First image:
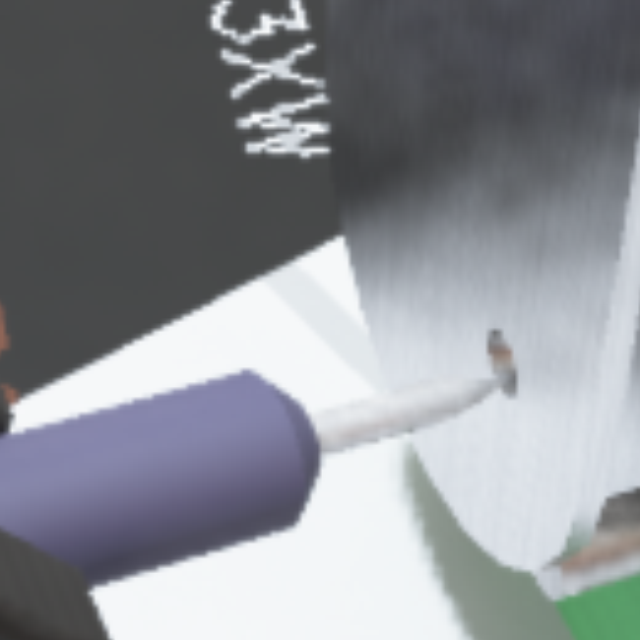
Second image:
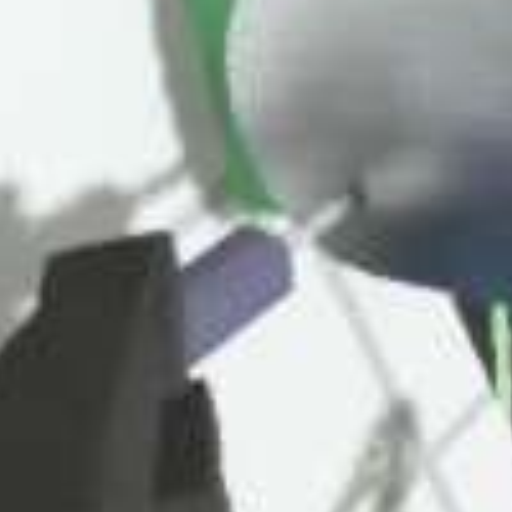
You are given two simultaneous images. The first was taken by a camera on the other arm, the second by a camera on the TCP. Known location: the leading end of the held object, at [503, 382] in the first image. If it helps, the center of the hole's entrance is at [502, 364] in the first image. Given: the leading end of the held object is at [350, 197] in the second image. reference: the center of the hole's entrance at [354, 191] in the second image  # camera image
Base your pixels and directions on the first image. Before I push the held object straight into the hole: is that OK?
Not yet. Tilt the held object's tail end 8° away from the camera, pivoting on its tip. Shift the held object 1.0 mm up in the image. Then guide it straight in.
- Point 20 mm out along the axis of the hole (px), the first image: [163, 458]
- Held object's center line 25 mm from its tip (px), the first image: [91, 500]
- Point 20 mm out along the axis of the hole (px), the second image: [216, 262]
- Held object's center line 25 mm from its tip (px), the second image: [196, 309]
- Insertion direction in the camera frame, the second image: [0.79, -0.35, 0.50]
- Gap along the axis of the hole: 0.2 mm
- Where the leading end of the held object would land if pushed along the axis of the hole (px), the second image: [351, 196]
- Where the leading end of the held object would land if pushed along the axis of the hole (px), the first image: [506, 381]
